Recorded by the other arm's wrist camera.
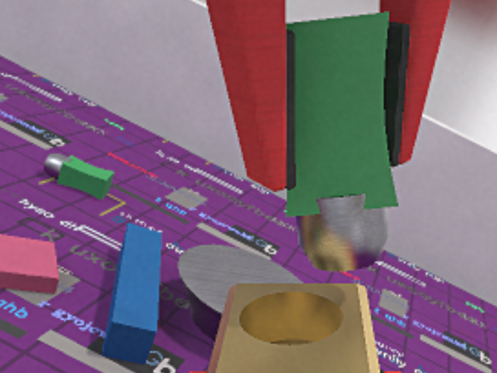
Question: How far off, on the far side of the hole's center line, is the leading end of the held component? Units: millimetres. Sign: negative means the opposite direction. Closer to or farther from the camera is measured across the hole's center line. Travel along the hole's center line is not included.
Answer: 10.2
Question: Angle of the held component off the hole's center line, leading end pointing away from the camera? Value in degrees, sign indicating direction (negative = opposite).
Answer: -8
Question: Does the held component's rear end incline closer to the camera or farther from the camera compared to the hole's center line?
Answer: farther
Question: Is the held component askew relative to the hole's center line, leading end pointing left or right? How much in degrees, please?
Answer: right, 6°
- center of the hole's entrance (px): (291,316)
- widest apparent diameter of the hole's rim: 104 px
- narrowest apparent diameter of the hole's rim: 53 px
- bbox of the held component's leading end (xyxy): [312, 251, 378, 271]
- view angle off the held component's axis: 73°
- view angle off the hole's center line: 59°
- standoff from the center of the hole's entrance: 7.9 mm
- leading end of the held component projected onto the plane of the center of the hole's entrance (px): (344,293)
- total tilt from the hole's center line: 10°
